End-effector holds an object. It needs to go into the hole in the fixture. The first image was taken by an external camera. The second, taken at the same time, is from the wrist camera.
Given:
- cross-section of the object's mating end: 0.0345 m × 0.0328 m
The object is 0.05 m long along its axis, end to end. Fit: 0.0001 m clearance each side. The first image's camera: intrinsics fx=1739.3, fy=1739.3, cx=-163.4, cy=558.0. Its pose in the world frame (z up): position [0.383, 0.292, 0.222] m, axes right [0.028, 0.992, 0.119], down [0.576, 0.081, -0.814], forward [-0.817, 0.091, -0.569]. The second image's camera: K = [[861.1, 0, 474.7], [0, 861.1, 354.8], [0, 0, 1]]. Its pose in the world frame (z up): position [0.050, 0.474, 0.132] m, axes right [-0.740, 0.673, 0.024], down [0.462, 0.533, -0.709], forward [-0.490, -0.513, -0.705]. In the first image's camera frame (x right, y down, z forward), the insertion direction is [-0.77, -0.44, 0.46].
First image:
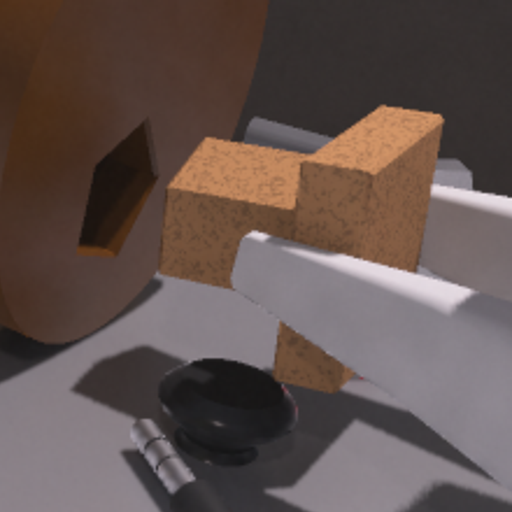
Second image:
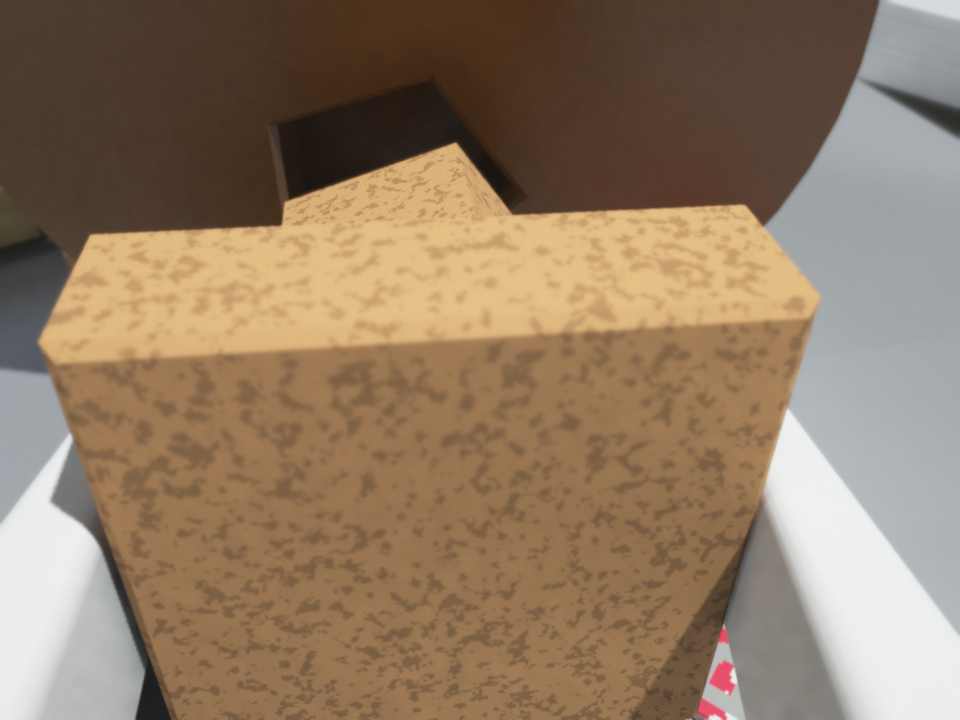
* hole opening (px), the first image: [119, 194]
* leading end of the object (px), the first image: [185, 213]
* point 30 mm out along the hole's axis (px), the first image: [227, 237]
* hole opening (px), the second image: [391, 197]
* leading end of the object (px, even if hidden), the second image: [411, 268]
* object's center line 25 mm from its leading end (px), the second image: [426, 390]
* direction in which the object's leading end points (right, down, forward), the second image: [-0.12, -0.59, 0.80]
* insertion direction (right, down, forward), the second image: [-0.03, -0.71, 0.71]
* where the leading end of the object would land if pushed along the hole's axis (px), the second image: [414, 195]
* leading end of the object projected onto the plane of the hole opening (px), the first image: [126, 189]
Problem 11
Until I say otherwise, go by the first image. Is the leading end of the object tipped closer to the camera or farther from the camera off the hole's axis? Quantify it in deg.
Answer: 1 degree closer
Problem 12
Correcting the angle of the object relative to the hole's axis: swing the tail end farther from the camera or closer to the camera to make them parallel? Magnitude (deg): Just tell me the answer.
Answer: 1 degree closer
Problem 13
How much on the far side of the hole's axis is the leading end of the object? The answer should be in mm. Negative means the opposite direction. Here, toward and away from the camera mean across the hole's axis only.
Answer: 2.8
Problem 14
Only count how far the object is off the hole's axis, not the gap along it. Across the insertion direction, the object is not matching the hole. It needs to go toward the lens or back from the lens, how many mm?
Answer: Toward the lens, 2.8 mm.
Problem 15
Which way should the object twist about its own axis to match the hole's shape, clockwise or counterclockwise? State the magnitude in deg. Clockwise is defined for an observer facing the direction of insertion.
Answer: 0 degrees
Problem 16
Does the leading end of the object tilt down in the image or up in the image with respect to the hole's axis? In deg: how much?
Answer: 10 degrees down
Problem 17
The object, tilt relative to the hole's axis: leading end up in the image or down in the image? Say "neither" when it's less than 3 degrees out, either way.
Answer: down
